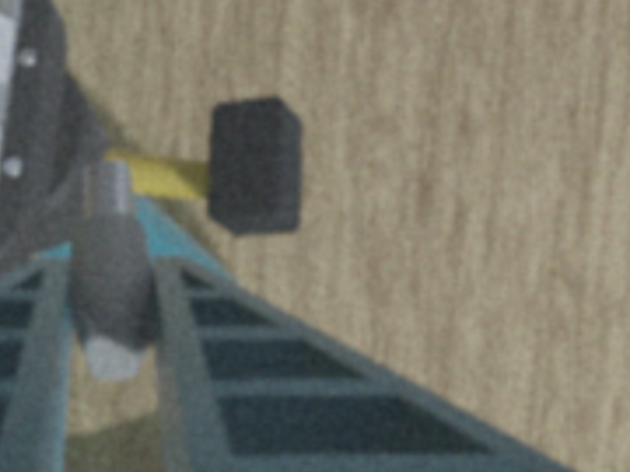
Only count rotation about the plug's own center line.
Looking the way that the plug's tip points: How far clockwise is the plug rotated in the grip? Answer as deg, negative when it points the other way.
-6
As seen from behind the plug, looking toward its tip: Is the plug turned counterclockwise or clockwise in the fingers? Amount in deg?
6° counterclockwise
